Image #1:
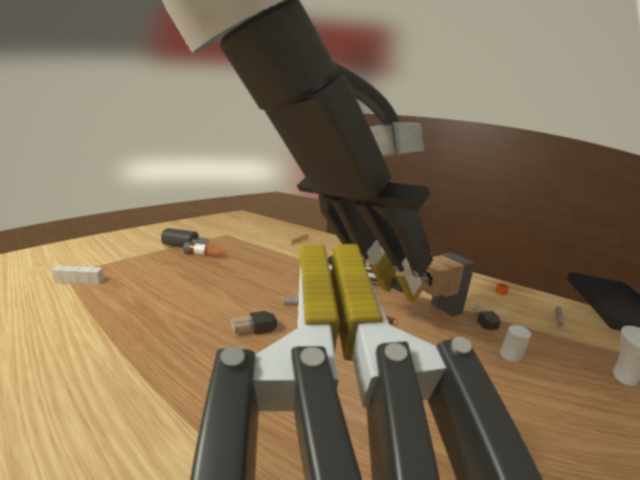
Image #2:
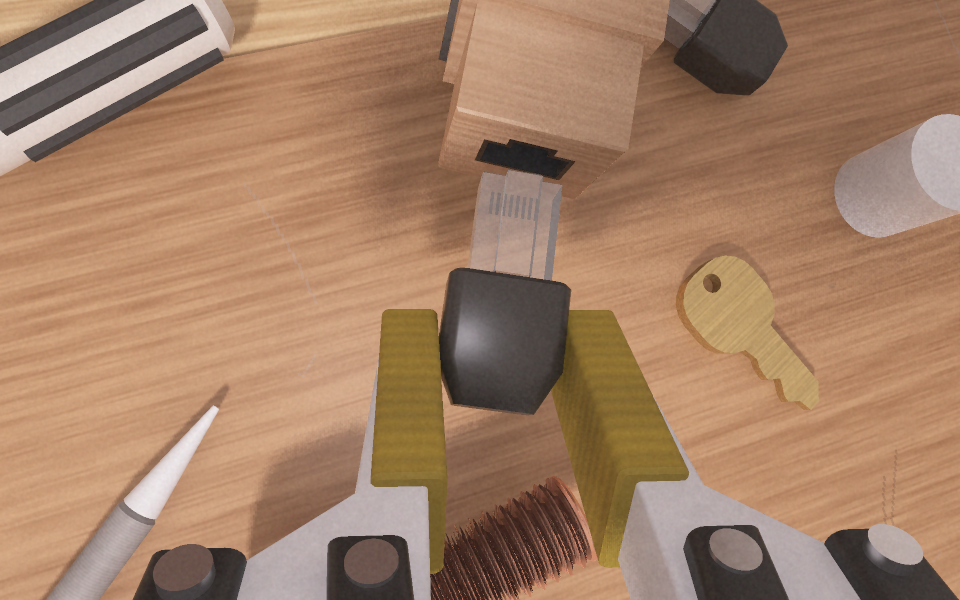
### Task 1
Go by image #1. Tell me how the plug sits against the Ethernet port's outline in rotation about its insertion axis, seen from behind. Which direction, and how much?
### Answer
Counterclockwise, 4 degrees
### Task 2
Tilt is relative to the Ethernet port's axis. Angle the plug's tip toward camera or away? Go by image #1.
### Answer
toward
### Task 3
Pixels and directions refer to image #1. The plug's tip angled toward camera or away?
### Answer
away
